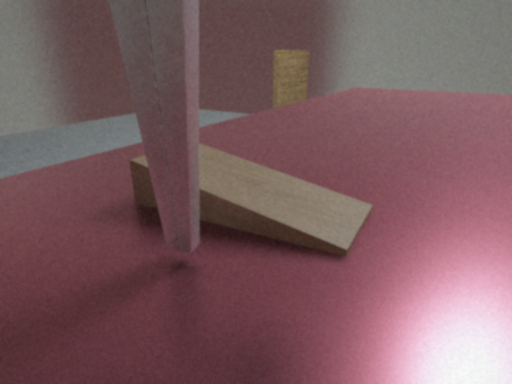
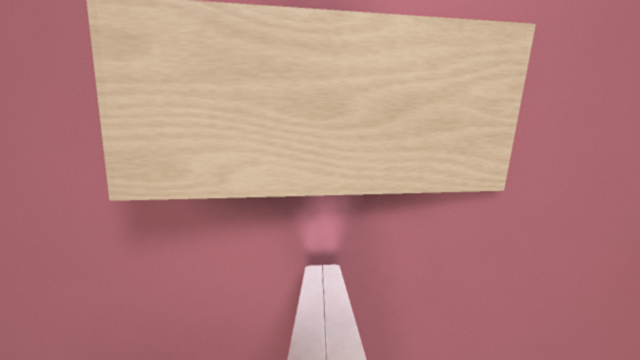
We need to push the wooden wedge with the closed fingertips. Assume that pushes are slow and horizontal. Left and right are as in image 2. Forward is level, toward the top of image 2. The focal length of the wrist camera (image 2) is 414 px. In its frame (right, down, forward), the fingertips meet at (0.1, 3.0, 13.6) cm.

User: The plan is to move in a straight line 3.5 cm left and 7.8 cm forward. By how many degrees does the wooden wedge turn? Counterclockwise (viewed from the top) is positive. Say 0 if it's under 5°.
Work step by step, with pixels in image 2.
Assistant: The push goes from (322, 271) to (192, 15).
In image 2, it goes mostly up.
The center of mass is at (277, 103).
The push's line passes left of the center of mass.
Pushing up, left of the center of mass, turns it clockwise.
Answer: -30
